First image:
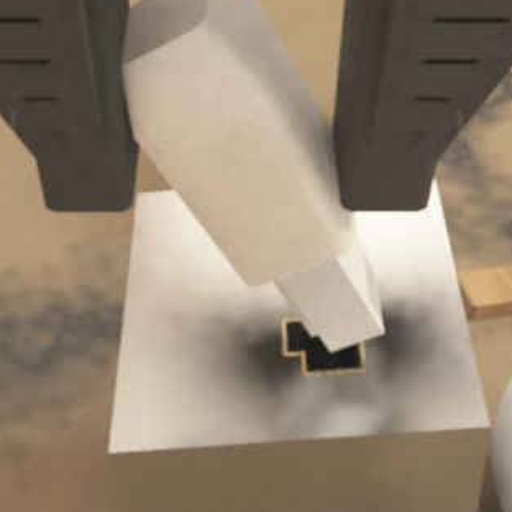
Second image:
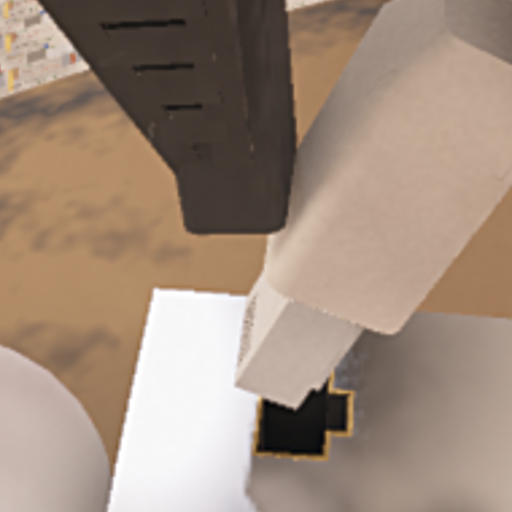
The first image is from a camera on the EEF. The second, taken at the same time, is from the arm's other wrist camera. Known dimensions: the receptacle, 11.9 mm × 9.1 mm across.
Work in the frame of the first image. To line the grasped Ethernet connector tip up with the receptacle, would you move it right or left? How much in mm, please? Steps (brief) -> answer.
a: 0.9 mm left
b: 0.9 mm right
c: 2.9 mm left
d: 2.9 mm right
Tip at (353, 307), receptacle at (330, 333)
Gap along the axis ≈ 6.2 mm
Pushed straight in, it lands at (354, 341)
Its miss has a component of 23.5 px right
Scale that way ≈ 8.05 px/mm
Offset = 23.5 / 8.05 = 2.9 mm
So: c
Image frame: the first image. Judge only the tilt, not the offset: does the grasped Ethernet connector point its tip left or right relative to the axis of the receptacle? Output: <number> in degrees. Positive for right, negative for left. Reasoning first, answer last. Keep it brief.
Tip at (353, 307)
30 mm back along its center line: (232, 120)
If it were straight, that would be at (346, 90)
The difference has a component of 116.3 px left
At about 10.42 px/mm, that's 116.3 / 10.42 = 11.2 mm
Its rear end leans asin(11.2 / 30) = 22° that way, so its tip points right
So: 22
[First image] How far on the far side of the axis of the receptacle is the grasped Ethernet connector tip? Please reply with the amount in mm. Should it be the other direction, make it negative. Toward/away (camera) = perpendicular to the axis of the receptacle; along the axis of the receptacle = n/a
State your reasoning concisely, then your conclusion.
The first image: tip at (353, 307), receptacle at (330, 333)
The second image: tip at (269, 354), receptacle at (294, 409)
Let g be the gap along the axis, d the offset away from the first image's camera, and s the offset to the right in the first image
s ≈ 2.9 mm
In the first image it looks 3.0 mm out along the axis: 0.66 g + 0.75 d - 0.01 s = 3.0
In the second image it looks 5.2 mm out along the axis: 0.64 g - 0.77 d + 0.05 s = 5.2
Solving: g = 6.2 mm, d = -1.4 mm
So: -1.4
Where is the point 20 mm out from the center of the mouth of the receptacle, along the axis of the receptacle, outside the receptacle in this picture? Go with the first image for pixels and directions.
(323, 212)
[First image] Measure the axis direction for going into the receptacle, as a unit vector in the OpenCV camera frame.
[0.12, 0.66, 0.75]
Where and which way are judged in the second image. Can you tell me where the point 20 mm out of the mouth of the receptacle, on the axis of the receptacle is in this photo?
(303, 265)
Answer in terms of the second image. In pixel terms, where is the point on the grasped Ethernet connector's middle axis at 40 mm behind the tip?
(477, 46)
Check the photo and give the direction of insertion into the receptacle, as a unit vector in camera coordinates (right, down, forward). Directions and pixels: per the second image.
[-0.12, 0.65, 0.75]
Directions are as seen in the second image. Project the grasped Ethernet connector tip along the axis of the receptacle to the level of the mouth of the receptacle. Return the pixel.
(267, 395)
